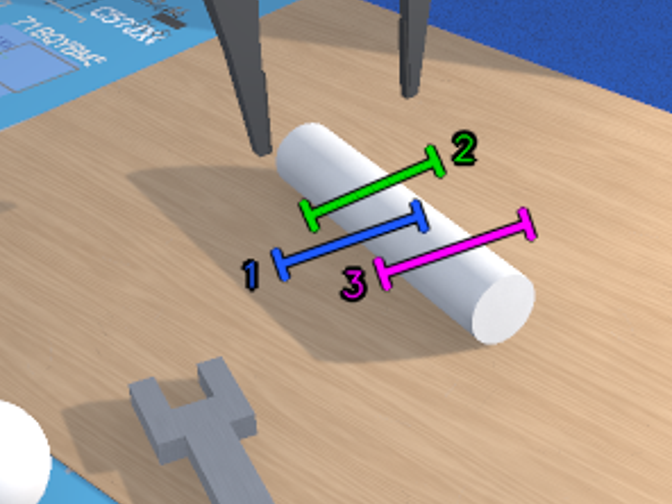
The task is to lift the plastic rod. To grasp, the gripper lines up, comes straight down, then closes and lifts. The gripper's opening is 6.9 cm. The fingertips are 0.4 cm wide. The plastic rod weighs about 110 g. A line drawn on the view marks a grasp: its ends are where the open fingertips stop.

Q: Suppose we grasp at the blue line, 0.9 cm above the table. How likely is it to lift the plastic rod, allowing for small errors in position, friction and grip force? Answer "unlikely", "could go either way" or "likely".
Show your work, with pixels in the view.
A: Open fingertips: (280, 264) and (419, 216)
Way in: clear.
The fingers overlap it by 2.2 cm from their tips.
Width at the pads: 3.1 cm
Once gripped, the pads press on it about 5° from head-on.
Weight: about 110 g
Center of mass: (396, 225), 1.0 cm horizontally from the middle of where it's gripped
The pads can hold that.
Answer: likely
